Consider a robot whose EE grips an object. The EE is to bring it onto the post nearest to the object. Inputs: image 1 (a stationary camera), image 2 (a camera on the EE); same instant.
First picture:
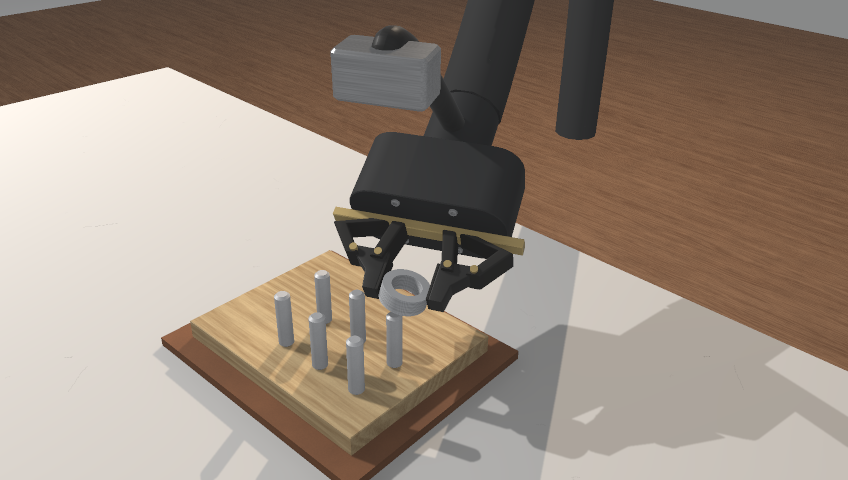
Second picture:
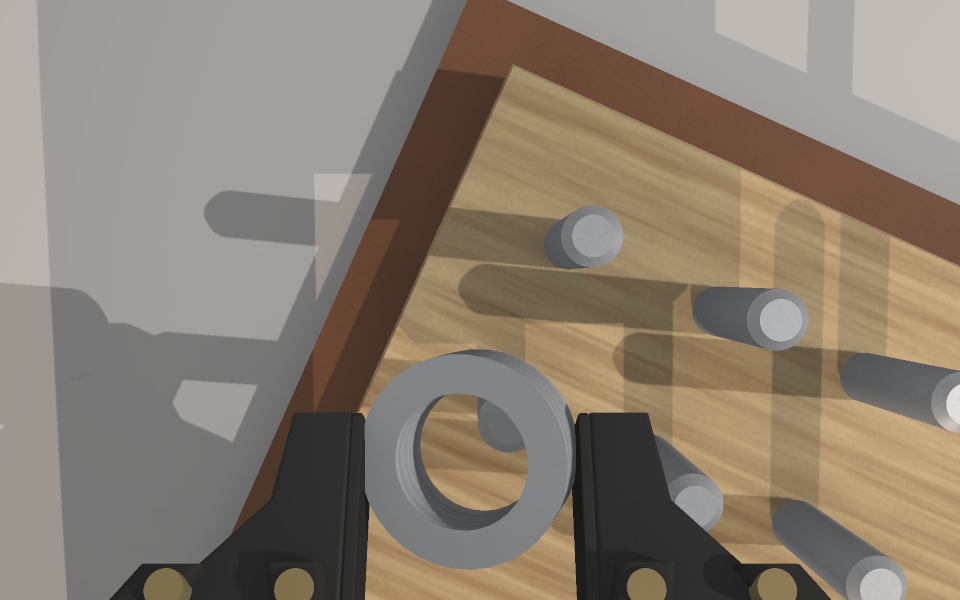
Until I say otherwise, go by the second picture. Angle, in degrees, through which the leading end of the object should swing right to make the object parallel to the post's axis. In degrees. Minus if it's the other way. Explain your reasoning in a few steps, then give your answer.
Leading end at [480, 447]
10 mm back along its center line: [461, 461]
If it were straight, that would be at [480, 462]
The difference has a component of 19.5 px left
At about 7.88 px/mm, that's 19.5 / 7.88 = 2.5 mm
Its back end leans asin(2.5 / 10) = 14° that way, so its leading end points right
=> -14
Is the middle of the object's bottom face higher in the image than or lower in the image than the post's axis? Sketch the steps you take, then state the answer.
Leading end at [480, 447], post at [508, 423]
Gap along the axis ≈ 9.9 mm
Pushed straight on, it lands at [480, 435]
Its miss has a component of 11.5 px down in the image
Scale that way ≈ 6.68 px/mm
Offset = 11.5 / 6.68 = 1.7 mm
=> lower
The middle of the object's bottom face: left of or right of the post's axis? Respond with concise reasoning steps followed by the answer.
Leading end at [480, 447], post at [508, 423]
Gap along the axis ≈ 9.9 mm
Pushed straight on, it lands at [480, 435]
Its miss has a component of 28.8 px left
Scale that way ≈ 6.71 px/mm
Offset = 28.8 / 6.71 = 4.3 mm
=> left
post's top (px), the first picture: [394, 314]
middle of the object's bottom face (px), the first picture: [402, 299]
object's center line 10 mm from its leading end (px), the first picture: [406, 286]
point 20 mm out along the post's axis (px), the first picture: [394, 284]
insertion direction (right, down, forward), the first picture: [-0.02, 0.86, 0.51]
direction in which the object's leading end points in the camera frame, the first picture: [-0.25, 0.79, 0.56]
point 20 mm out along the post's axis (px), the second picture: [514, 449]
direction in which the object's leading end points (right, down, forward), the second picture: [0.25, -0.02, 0.97]
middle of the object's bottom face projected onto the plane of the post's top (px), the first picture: [402, 313]
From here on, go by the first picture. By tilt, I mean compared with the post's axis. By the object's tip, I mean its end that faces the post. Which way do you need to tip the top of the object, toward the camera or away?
away
